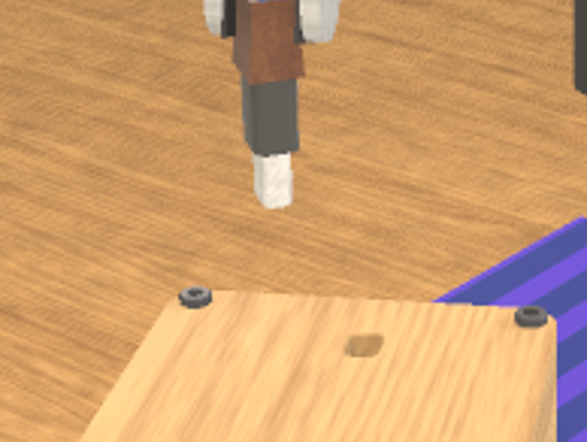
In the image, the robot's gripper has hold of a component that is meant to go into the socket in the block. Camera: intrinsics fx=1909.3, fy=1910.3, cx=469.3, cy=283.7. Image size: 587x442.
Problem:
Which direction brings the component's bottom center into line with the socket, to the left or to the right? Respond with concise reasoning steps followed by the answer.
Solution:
Bottom at x=273, y=198, socket at x=363, y=344
Gap along the axis ≈ 29.3 mm
Pushed straight in, it lands at x=281, y=335
Its miss has a component of 81.6 px to the left
Scale that way ≈ 5.15 px/mm
Offset = 81.6 / 5.15 = 15.8 mm
=> right
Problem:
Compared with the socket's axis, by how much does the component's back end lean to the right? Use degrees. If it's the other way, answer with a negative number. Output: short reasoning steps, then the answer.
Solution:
Bottom at x=273, y=198
30 mm back along its center line: x=267, y=49
If it were straight, that would be at x=264, y=46
The difference has a component of 3.4 px to the right
At about 5.53 px/mm, that's 3.4 / 5.53 = 0.6 mm
Its back end leans asin(0.6 / 30) = 1° that way, so its bottom points to the left
=> 1
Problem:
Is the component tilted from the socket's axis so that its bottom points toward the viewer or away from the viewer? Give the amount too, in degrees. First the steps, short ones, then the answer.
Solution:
If it were straight, the component would be seen about 67° from end-on
It's seen about 63° from end-on
Its back end leans 67 - 63 = 4° toward the viewer, so its bottom points away from the viewer
=> away, 4 degrees
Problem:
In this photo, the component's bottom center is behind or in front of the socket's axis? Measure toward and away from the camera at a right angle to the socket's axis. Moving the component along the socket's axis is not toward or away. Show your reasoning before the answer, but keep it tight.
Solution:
Bottom at x=273, y=198, socket at x=363, y=344
Gap along the axis ≈ 29.3 mm
Pushed straight in, it lands at x=281, y=335
Its miss has a component of 13.1 px away from the viewer
Scale that way ≈ 2.39 px/mm
Offset = 13.1 / 2.39 = 5.5 mm
=> behind
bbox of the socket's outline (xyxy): [343, 332, 383, 356]
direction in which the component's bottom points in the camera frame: [-0.02, 0.87, 0.49]
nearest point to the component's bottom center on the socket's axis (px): x=358, y=205
